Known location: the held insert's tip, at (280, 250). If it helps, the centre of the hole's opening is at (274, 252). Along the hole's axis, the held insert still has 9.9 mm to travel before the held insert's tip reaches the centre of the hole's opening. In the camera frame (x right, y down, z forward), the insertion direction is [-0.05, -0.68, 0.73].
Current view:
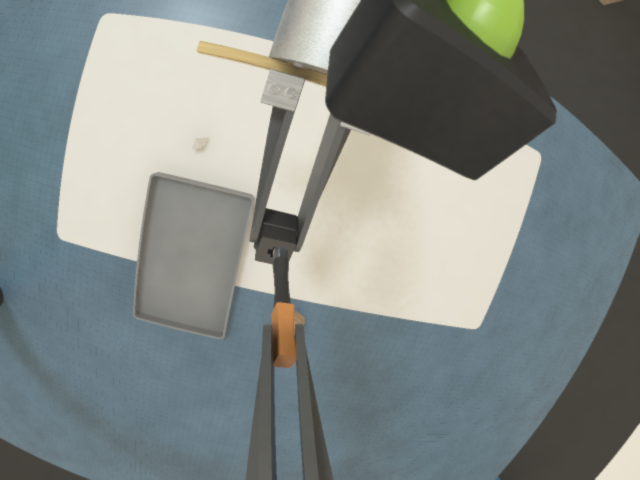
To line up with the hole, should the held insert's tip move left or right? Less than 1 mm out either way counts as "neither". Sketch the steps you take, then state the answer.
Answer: Tip at (280, 250), hole at (274, 252)
Gap along the axis ≈ 9.9 mm
Pushed straight in, it lands at (280, 237)
Its miss has a component of 5.4 px right
Scale that way ≈ 1.83 px/mm
Offset = 5.4 / 1.83 = 3.0 mm
Answer: left
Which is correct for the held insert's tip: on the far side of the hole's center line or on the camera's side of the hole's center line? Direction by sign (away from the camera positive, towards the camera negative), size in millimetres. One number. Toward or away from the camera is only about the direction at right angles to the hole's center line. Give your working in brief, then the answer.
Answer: Tip at (280, 250), hole at (274, 252)
Gap along the axis ≈ 9.9 mm
Pushed straight in, it lands at (280, 237)
Its miss has a component of 15.3 px towards the camera
Scale that way ≈ 1.32 px/mm
Offset = 15.3 / 1.32 = 11.6 mm
Answer: -11.6
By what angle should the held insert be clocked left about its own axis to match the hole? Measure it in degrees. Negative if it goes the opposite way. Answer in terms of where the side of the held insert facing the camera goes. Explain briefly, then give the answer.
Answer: Across its tip, its midline runs from (273, 249) to (287, 251)
Matched to the hole, that would run from (273, 249) to (287, 251)
So it's rolled about 0°
Answer: 0
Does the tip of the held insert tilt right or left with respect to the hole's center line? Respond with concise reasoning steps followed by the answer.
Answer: Tip at (280, 250)
50 mm back along its center line: (283, 336)
If it were straight, that would be at (277, 335)
The difference has a component of 6.1 px right
At about 2.39 px/mm, that's 6.1 / 2.39 = 2.6 mm
Its rear end leans asin(2.6 / 50) = 3° that way, so its tip points left
Answer: left
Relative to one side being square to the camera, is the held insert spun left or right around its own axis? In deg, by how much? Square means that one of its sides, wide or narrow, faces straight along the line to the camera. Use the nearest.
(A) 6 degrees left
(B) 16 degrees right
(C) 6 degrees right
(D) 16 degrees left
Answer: B
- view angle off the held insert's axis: 46 degrees
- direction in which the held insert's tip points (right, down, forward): [-0.10, -0.69, 0.71]
